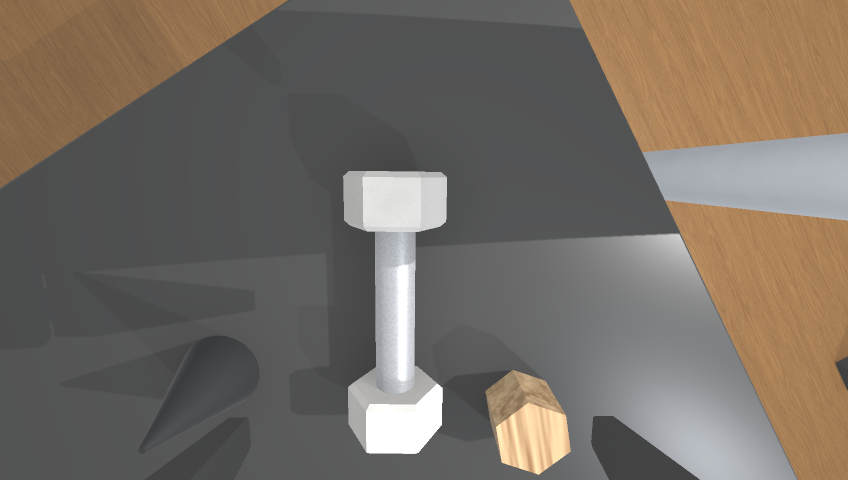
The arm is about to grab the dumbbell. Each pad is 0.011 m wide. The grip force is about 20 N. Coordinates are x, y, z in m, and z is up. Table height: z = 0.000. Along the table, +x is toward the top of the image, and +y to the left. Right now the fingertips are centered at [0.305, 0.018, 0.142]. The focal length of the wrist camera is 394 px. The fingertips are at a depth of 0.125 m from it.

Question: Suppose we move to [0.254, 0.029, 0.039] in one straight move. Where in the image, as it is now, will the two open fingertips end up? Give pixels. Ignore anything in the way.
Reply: [312, 395] and [494, 394]

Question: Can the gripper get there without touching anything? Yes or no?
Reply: Yes
